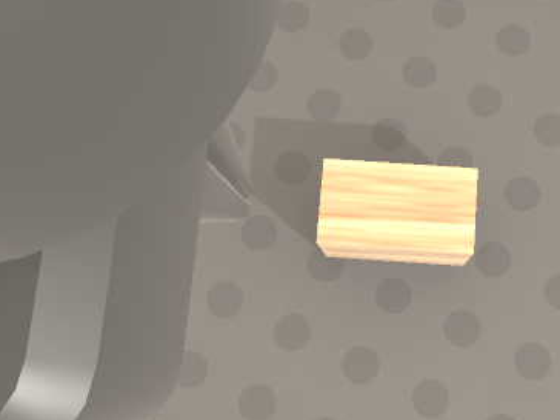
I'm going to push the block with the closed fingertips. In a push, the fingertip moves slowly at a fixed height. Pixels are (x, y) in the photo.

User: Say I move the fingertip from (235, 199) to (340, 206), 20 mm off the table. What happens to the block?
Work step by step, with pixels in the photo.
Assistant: In the photo, it goes mostly right.
The center of mass is at (397, 215). Projected to the push's height, it's at (397, 210).
The push's line passes through the center of mass.
Pushing right, through the center of mass, slides it with almost no turn.
Answer: It slides along with almost no turn.
